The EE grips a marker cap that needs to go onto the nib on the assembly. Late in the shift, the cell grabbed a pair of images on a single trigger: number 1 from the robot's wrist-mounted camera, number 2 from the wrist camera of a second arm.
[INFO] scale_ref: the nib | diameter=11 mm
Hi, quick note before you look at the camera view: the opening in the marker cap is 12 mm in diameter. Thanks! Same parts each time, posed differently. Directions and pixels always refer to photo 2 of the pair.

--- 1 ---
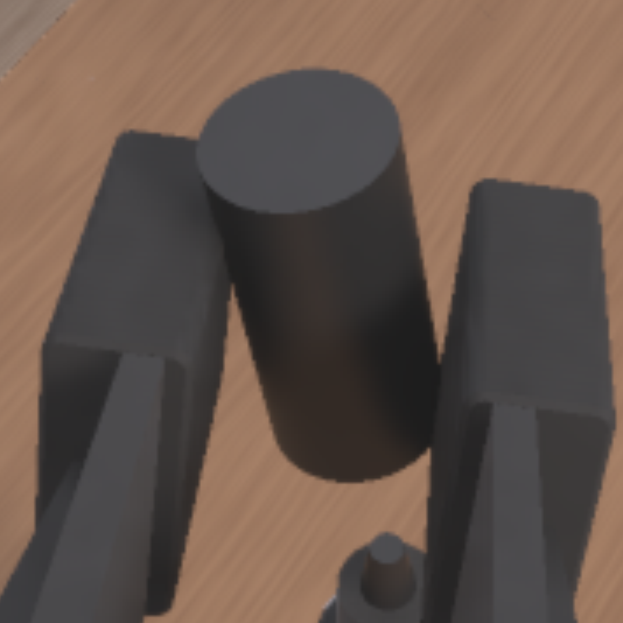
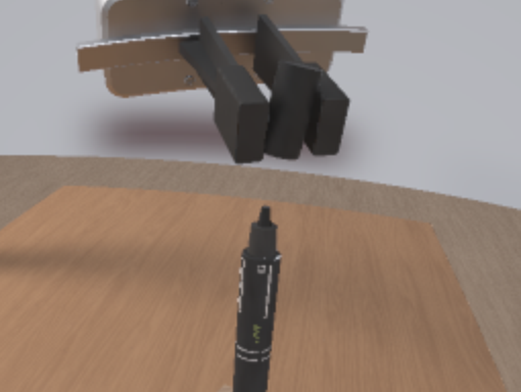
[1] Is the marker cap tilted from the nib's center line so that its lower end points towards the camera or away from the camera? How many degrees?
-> 1° away
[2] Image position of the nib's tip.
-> [265, 206]

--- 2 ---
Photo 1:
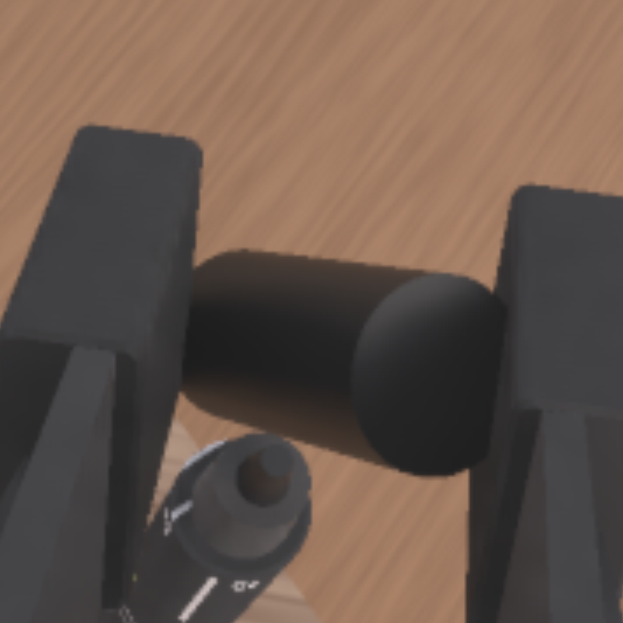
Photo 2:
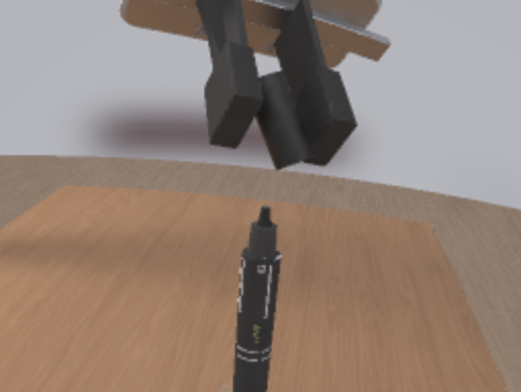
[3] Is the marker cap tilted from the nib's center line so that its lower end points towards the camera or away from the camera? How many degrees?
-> 11° towards
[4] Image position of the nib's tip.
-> [265, 206]

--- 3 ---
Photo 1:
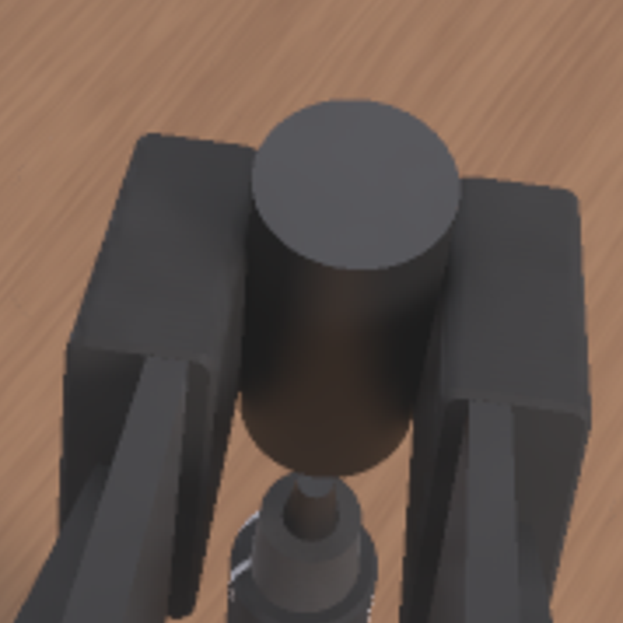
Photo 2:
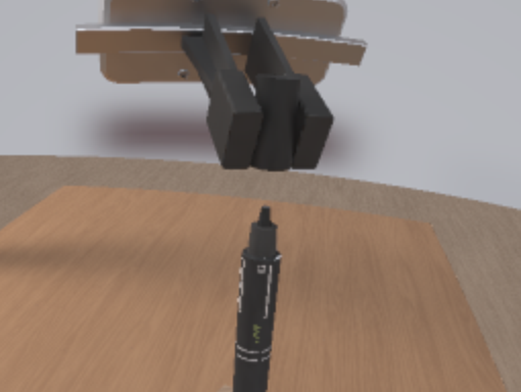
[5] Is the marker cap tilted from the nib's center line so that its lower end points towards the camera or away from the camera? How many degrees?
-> 0°
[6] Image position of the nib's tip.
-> [265, 206]

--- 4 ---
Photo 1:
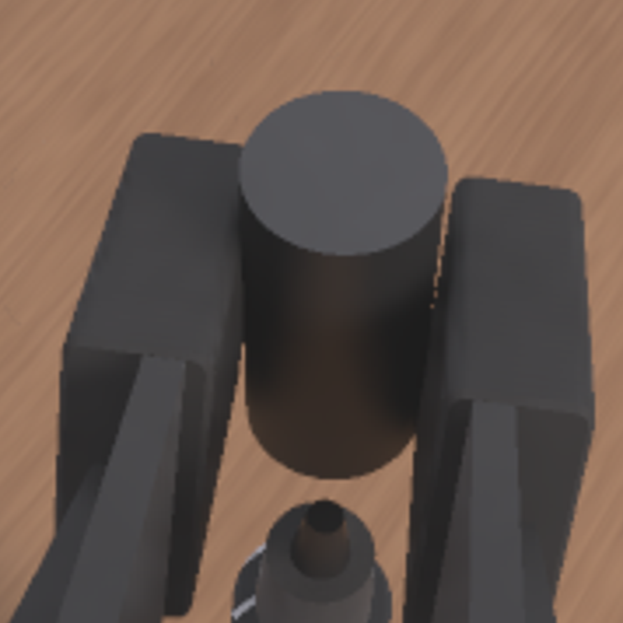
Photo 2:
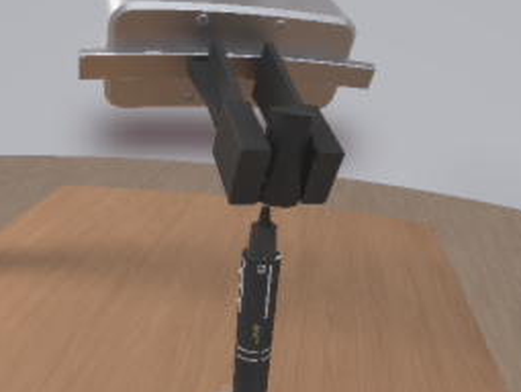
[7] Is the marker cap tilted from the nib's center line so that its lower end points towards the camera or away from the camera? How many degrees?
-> 1° away
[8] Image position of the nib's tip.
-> [265, 206]

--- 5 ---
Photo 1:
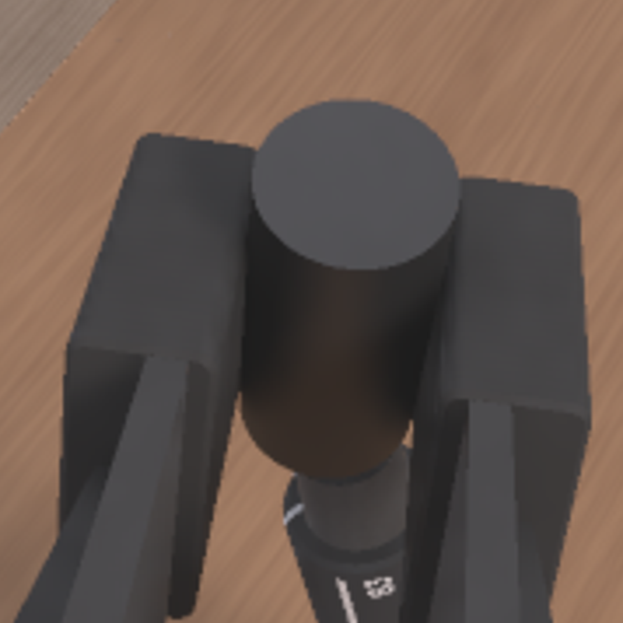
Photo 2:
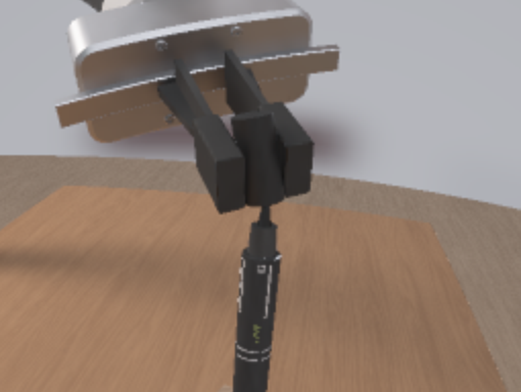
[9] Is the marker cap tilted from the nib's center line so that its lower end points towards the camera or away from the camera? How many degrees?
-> 2° away
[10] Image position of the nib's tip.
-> [265, 206]

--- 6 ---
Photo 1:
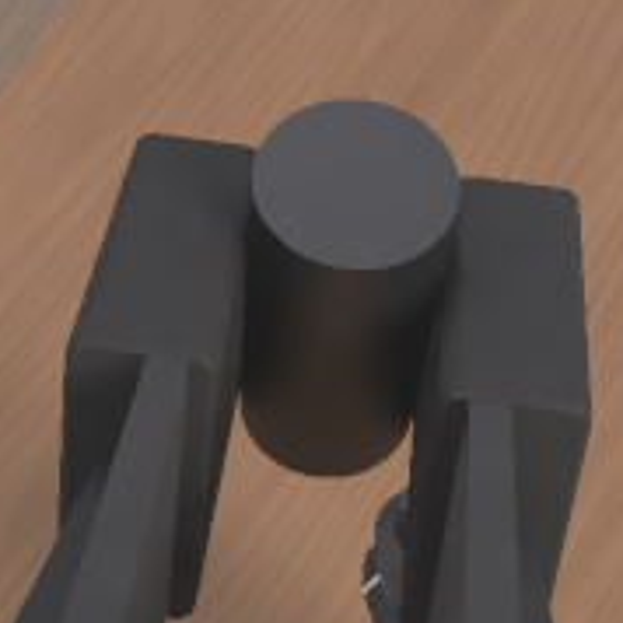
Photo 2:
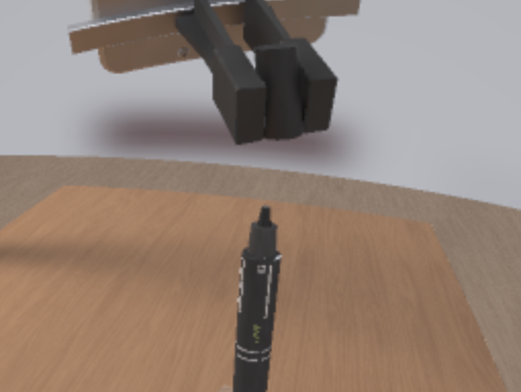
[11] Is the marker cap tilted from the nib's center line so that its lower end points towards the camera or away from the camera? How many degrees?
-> 6° away
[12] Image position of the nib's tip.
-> [265, 206]
